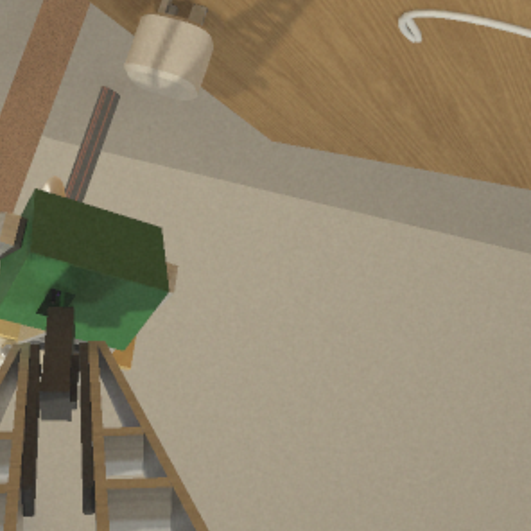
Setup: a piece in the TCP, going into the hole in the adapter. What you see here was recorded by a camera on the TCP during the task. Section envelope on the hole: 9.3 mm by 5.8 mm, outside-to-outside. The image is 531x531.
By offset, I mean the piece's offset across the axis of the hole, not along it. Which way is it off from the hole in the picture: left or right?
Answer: Right
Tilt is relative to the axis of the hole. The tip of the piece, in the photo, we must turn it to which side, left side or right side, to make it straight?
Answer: left
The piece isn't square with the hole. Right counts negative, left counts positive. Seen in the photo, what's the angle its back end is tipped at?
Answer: 2°
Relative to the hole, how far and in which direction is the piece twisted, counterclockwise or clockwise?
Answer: It's twisted 24° counterclockwise.
